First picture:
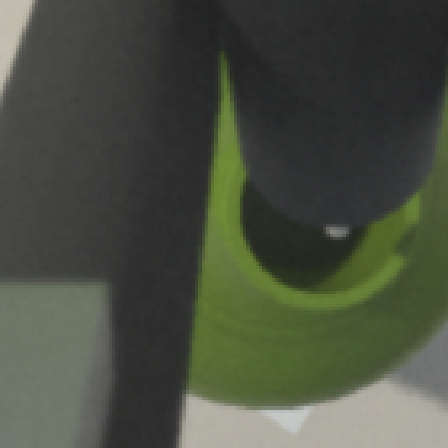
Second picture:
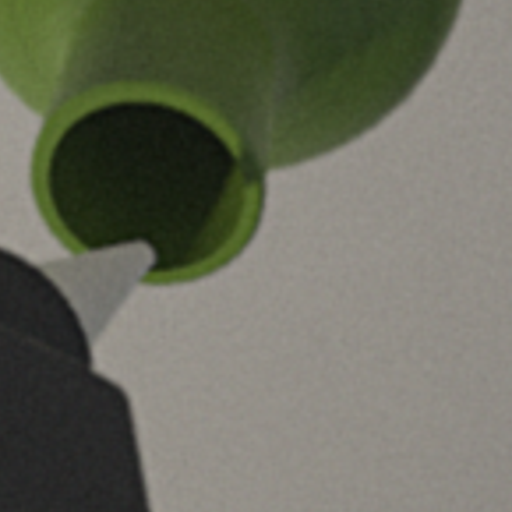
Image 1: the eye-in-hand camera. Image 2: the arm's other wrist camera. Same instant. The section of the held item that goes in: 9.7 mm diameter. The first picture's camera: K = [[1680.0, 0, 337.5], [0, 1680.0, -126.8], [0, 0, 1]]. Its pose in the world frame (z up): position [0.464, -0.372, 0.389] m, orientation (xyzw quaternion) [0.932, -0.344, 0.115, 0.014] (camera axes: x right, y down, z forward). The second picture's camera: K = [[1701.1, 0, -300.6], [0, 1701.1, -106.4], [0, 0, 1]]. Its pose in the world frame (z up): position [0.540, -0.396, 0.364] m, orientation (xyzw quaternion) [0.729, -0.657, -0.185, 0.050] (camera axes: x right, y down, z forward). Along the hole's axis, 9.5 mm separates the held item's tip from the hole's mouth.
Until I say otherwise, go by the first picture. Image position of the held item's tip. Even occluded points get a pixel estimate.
(337, 225)
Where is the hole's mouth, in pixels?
(323, 208)
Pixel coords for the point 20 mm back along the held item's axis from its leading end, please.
(338, 148)
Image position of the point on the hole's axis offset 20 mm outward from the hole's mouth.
(350, 224)
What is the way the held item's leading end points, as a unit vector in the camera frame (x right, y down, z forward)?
[0.00, 0.48, 0.88]
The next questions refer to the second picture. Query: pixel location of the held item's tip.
(141, 254)
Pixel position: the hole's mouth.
(144, 187)
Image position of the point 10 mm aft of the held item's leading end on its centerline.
(83, 292)
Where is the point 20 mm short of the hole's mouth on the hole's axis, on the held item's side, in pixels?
(115, 324)
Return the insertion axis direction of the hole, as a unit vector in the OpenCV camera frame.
[0.33, -0.33, 0.88]
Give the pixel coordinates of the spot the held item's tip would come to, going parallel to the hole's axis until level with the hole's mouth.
(153, 194)
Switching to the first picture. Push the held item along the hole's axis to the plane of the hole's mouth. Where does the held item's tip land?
(326, 218)
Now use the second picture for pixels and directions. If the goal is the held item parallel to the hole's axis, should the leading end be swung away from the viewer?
no
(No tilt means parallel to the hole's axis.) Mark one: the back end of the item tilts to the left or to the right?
left
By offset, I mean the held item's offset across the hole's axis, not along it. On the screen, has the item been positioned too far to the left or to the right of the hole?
It has been positioned too far to the right.
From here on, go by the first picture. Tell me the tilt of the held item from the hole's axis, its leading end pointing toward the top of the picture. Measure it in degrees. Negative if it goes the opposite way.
-20.7
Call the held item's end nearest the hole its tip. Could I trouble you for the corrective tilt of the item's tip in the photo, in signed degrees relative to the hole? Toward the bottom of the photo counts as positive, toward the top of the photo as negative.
-20.7°
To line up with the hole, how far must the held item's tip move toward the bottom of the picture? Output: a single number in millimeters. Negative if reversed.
-0.9
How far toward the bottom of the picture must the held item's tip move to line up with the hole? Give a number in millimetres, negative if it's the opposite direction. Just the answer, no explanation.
-0.9
